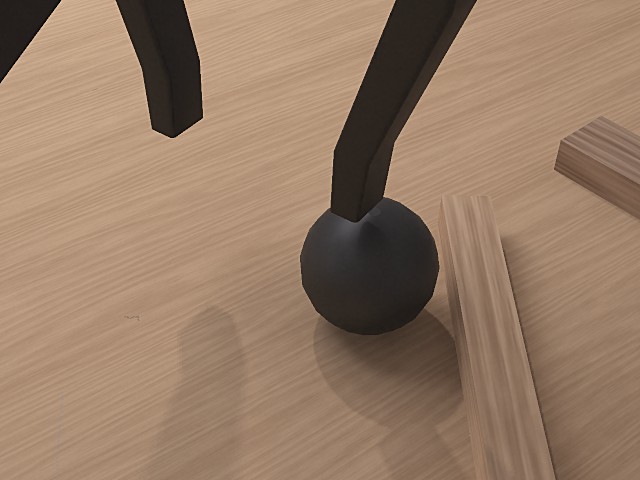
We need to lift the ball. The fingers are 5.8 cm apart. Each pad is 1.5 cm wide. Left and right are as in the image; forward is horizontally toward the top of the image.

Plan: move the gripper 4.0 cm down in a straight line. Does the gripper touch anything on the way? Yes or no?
Yes
